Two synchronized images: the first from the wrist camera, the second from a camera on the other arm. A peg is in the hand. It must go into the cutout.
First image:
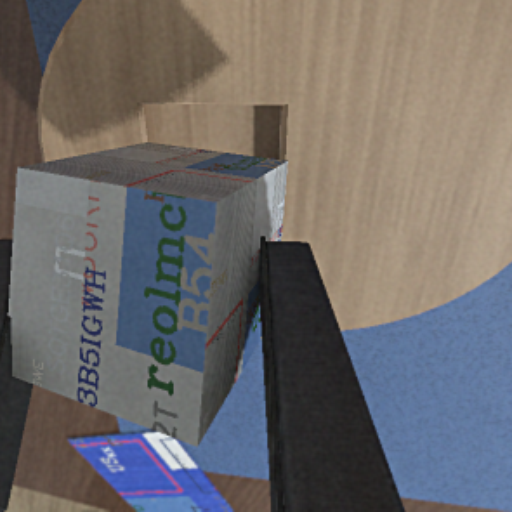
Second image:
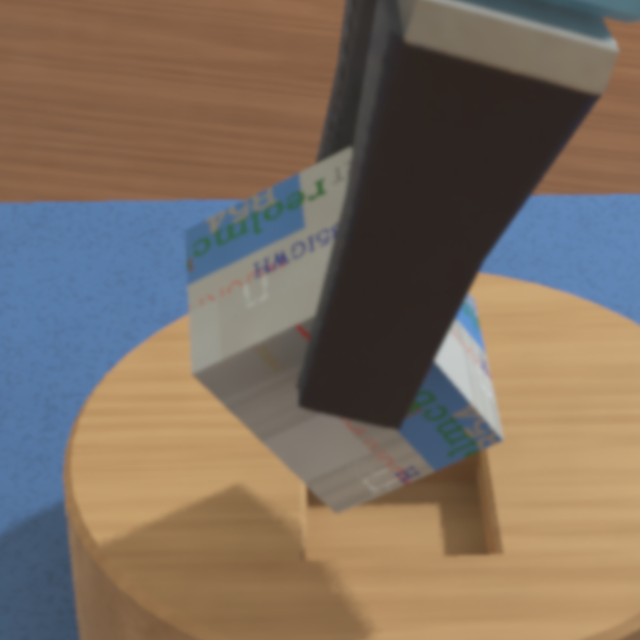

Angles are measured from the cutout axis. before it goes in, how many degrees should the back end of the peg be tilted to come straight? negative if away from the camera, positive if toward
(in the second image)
-19°
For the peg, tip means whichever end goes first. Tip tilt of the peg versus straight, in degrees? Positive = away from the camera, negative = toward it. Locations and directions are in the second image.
+19°
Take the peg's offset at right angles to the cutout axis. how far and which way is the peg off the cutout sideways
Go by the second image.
2 mm right
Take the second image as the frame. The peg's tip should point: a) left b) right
a
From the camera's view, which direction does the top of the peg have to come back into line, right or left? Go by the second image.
Right
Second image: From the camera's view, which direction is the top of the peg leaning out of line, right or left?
Left
